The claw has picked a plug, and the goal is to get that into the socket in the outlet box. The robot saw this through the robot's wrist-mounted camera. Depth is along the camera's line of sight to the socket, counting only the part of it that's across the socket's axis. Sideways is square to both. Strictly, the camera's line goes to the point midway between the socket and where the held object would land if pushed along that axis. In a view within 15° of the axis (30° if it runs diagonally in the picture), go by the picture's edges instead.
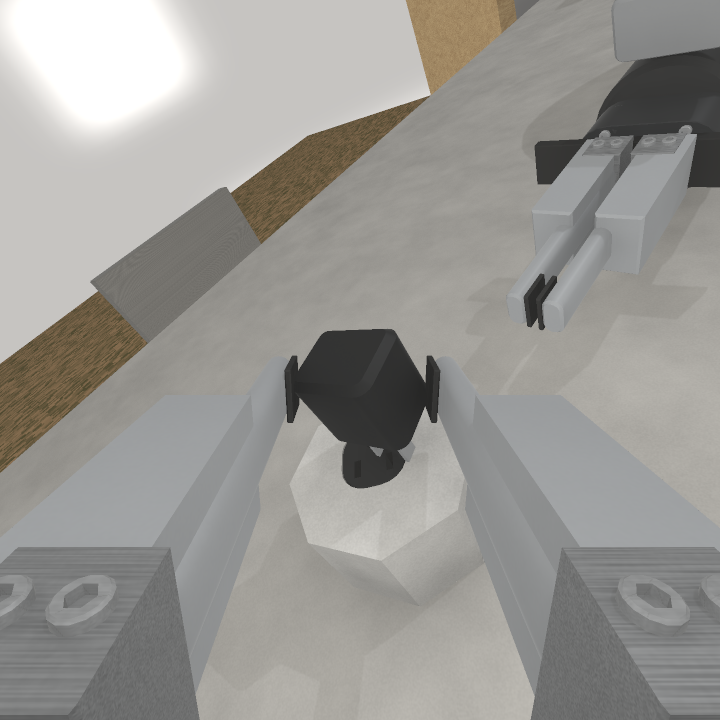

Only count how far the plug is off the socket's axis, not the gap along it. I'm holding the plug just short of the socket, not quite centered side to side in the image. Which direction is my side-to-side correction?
Leftward.
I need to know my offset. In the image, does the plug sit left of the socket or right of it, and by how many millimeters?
Right of it, 12 mm
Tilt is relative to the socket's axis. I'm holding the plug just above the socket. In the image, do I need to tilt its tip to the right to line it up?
No
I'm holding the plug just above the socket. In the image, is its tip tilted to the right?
Yes
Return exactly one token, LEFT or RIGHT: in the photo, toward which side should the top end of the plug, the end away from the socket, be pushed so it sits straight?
RIGHT
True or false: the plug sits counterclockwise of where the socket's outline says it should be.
False.
